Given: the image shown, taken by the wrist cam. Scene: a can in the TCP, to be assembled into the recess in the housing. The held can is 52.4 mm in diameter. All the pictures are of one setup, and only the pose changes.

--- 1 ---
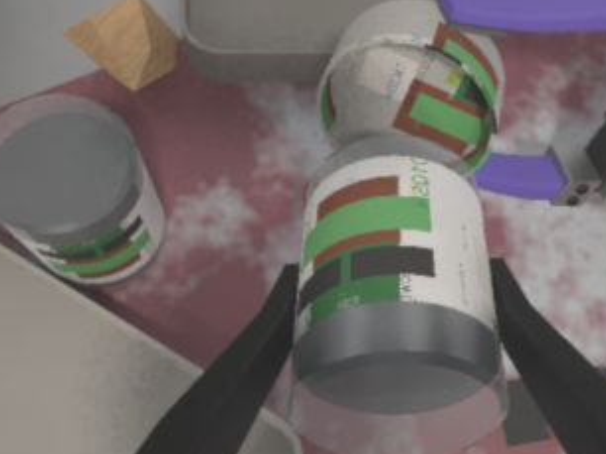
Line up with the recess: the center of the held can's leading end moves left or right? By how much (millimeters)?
Left, 3.6 mm
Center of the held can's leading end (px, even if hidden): (393, 196)
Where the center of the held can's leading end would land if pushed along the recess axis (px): (406, 153)

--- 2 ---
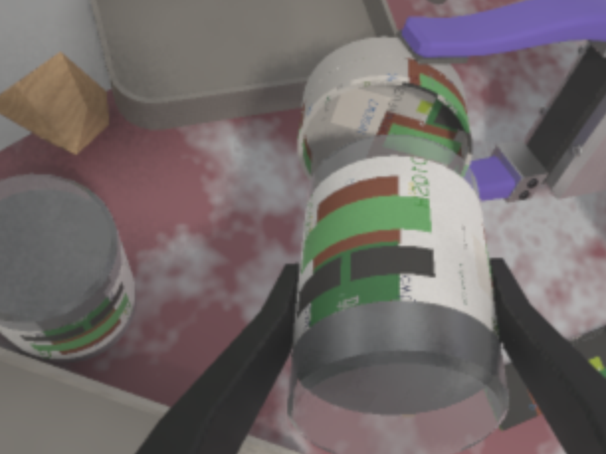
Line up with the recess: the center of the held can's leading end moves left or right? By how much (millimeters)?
Left, 2.2 mm
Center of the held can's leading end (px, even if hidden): (393, 196)
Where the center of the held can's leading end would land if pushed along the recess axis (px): (392, 149)

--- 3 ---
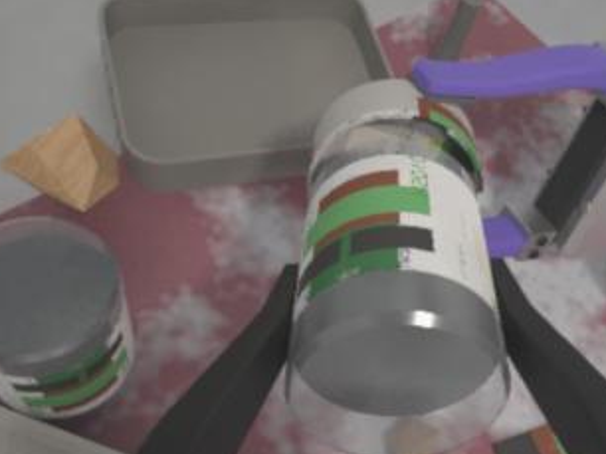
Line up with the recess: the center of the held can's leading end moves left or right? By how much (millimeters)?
Right, 0.7 mm
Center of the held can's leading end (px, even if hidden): (393, 207)
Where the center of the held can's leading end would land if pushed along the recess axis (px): (393, 186)

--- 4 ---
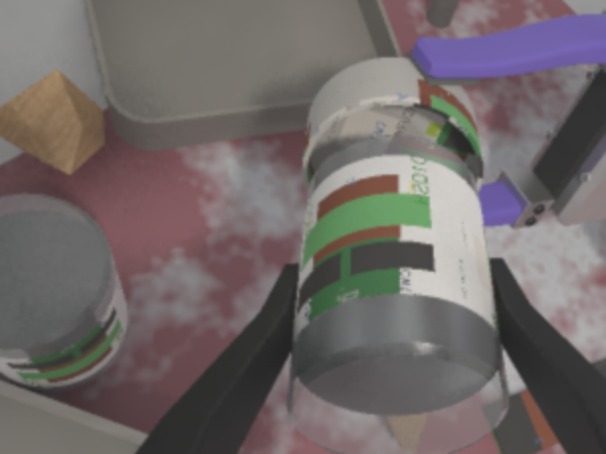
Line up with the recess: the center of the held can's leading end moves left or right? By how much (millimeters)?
Right, 0.2 mm
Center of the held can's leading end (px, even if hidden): (393, 199)
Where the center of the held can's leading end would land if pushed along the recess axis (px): (392, 176)

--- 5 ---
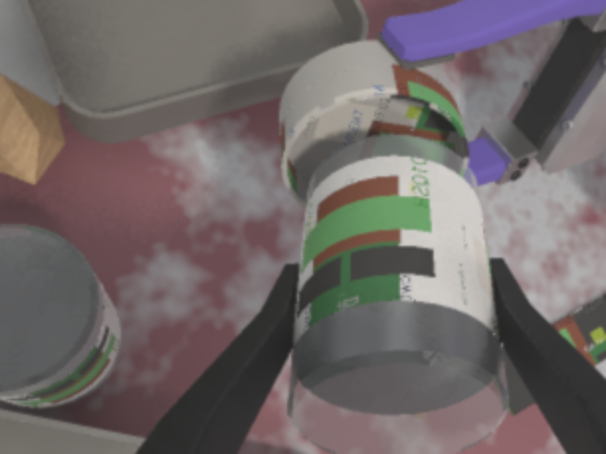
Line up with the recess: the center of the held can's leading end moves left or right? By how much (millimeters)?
Left, 3.5 mm
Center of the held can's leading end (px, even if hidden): (393, 196)
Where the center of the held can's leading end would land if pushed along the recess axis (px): (390, 177)

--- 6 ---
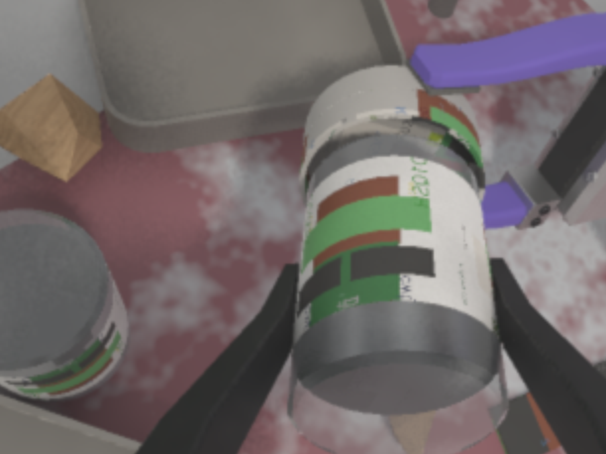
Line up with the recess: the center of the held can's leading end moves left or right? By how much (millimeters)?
0.0 mm
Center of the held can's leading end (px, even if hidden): (393, 196)
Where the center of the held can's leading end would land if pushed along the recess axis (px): (393, 188)

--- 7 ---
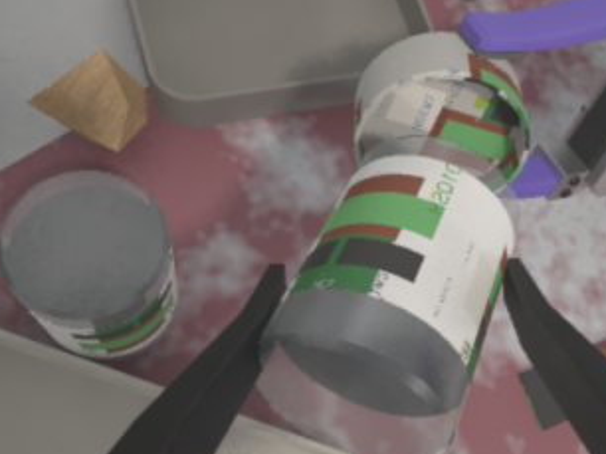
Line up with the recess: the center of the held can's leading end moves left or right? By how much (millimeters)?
Right, 2.8 mm
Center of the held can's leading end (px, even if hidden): (437, 200)
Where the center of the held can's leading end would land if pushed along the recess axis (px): (433, 151)
